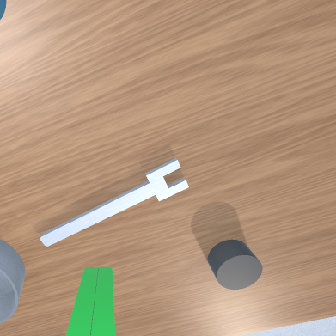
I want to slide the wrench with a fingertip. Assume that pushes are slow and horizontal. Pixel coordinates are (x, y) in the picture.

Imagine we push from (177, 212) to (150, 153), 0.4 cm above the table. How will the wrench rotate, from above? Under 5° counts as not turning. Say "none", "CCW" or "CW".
CCW
